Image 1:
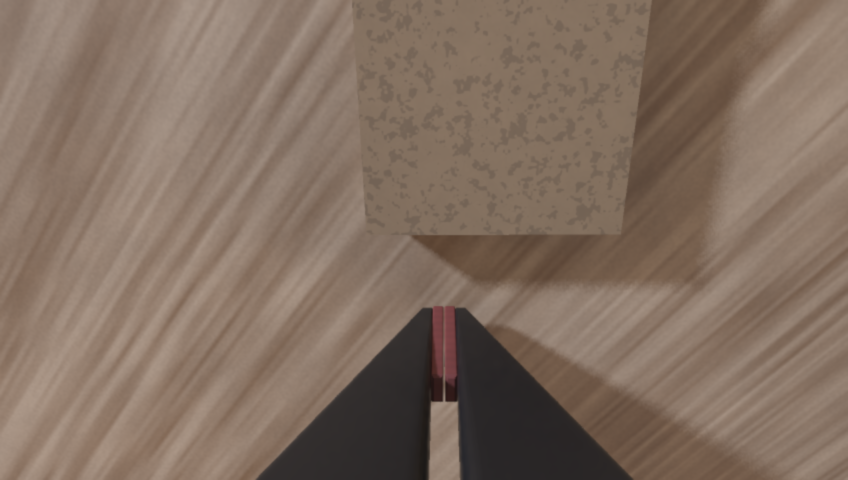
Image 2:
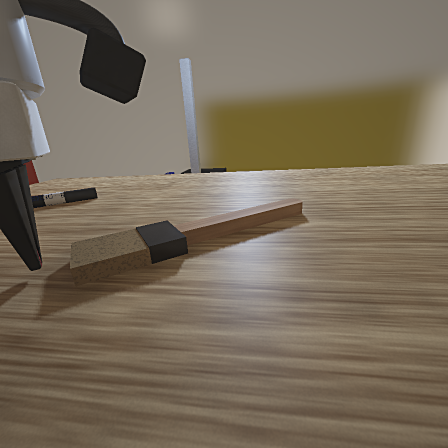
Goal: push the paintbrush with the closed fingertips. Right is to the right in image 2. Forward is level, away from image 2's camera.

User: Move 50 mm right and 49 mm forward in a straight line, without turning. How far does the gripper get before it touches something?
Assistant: About 19 mm
